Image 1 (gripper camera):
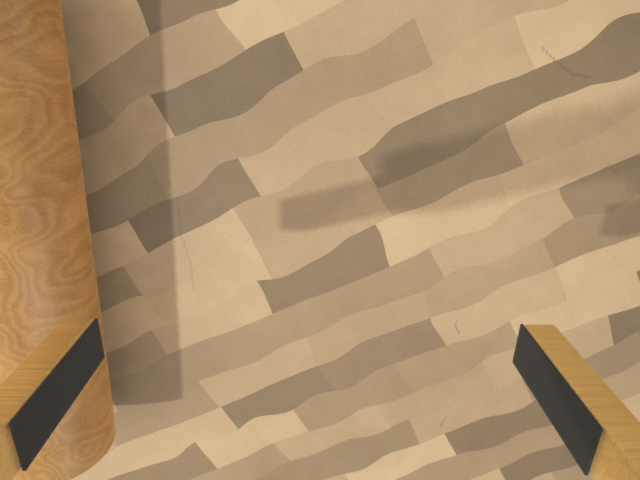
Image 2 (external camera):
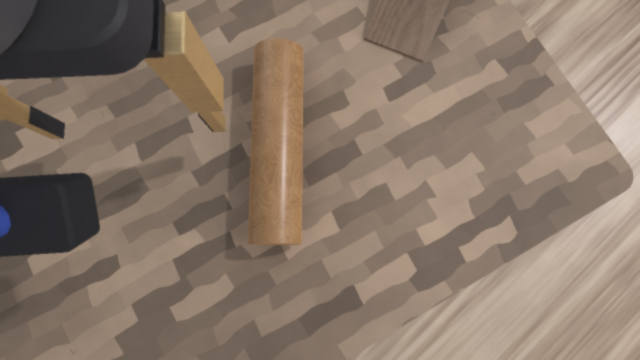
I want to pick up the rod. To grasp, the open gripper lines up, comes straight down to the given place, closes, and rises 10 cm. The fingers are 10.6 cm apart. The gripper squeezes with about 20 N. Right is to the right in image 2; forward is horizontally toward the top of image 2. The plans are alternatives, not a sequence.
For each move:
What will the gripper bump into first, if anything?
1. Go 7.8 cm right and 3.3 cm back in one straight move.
Nothing
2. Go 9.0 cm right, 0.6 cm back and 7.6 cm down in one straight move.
The rod
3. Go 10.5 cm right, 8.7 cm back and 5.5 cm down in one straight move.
The rod
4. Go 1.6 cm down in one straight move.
Nothing
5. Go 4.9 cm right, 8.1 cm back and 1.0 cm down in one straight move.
Nothing
